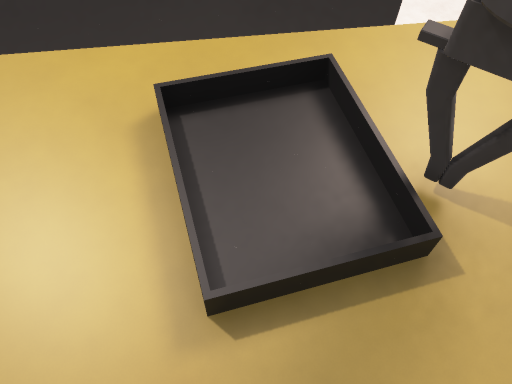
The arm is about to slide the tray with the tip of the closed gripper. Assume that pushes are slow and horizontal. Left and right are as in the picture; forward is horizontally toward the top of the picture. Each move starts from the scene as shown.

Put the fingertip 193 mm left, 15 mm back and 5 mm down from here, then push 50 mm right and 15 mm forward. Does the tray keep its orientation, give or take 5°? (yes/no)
yes

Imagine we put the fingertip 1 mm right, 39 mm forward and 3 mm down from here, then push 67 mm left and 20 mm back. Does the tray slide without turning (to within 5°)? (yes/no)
yes

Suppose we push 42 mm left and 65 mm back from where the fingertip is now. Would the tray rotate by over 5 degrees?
Yes

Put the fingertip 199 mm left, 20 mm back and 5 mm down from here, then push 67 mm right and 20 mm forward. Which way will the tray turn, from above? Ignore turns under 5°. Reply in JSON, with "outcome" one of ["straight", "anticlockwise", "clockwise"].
{"outcome": "straight"}

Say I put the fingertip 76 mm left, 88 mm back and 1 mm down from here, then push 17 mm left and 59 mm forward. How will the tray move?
It slides along with almost no turn.

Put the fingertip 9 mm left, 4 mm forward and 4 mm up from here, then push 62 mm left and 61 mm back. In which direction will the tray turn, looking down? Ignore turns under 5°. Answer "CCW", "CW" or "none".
CW

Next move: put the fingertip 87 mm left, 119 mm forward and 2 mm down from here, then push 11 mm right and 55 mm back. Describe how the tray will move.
It slides, and turns clockwise by about 10° (seen from above).
